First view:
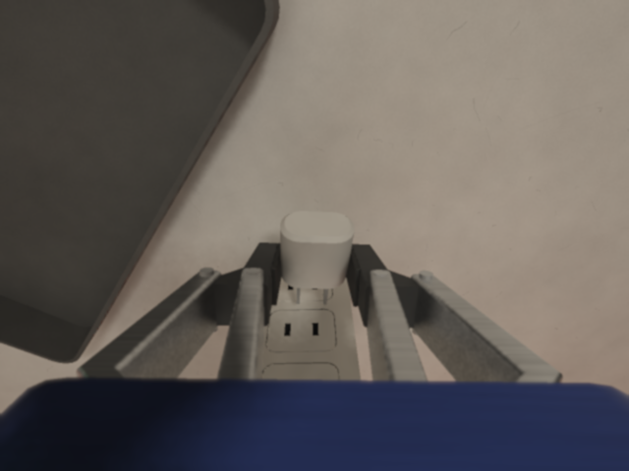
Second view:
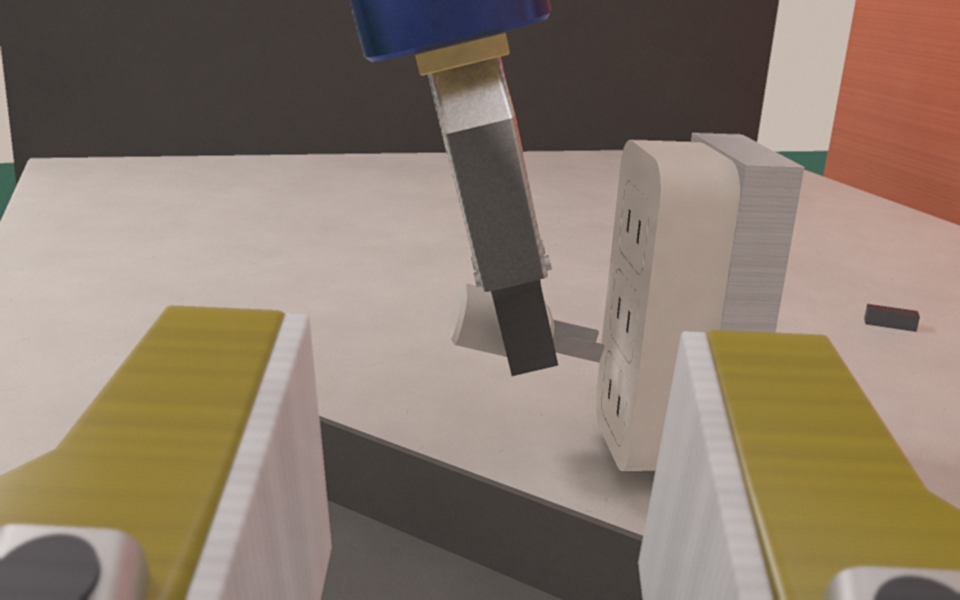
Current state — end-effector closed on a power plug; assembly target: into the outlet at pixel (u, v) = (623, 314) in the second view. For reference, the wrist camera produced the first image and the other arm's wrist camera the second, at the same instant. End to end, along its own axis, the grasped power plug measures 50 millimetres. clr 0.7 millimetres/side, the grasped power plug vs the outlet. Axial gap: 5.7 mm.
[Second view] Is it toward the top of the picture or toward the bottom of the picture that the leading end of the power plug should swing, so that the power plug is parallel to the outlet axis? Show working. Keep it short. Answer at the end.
Leading end at (599, 346)
50 mm back along its center line: (456, 312)
If it were straight, that would be at (452, 344)
The difference has a component of 32.3 px toward the top of the picture
At about 3.0 px/mm, that's 32.3 / 3.0 = 10.8 mm
Its rear end leans asin(10.8 / 50) = 12° that way, so its leading end points toward the bottom of the picture
So: Up
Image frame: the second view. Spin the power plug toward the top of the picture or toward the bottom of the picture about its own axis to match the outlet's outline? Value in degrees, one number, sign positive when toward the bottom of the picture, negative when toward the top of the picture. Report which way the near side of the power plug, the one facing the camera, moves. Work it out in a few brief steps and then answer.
Across its leading end, its midline runs from (596, 354) to (602, 338)
Matched to the outlet, that would run from (596, 354) to (602, 338)
So it's rolled about 0°
So: 0
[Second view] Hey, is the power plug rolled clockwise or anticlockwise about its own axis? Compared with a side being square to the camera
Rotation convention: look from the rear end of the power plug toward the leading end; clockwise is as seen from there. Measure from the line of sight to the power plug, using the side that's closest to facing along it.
Clockwise
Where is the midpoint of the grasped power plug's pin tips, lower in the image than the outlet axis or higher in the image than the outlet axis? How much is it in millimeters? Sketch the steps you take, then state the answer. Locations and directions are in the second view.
Leading end at (599, 346), outlet at (623, 314)
Gap along the axis ≈ 5.7 mm
Pushed straight in, it lands at (615, 346)
Its miss has a component of 31.8 px toward the bottom of the picture
Scale that way ≈ 2.99 px/mm
Offset = 31.8 / 2.99 = 10.6 mm
So: Lower, 10.6 mm
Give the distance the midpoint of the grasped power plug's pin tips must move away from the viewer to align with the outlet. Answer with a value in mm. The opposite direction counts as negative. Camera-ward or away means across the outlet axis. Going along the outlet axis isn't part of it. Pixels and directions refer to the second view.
-9.4
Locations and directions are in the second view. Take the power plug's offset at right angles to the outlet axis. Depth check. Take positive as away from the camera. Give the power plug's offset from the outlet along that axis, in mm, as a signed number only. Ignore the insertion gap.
+9.4
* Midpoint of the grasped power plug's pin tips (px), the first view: (311, 299)
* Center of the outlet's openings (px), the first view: (301, 329)
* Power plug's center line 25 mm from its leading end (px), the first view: (314, 266)
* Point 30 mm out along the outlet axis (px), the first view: (298, 279)
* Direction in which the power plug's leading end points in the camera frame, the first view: [-0.05, 0.70, 0.71]
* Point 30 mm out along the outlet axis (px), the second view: (533, 313)
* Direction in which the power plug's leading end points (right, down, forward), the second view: [0.97, 0.23, 0.12]
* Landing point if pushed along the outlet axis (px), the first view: (311, 307)
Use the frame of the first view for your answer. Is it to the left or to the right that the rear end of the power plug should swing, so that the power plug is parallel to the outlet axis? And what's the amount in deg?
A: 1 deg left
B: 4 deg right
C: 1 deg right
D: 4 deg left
D
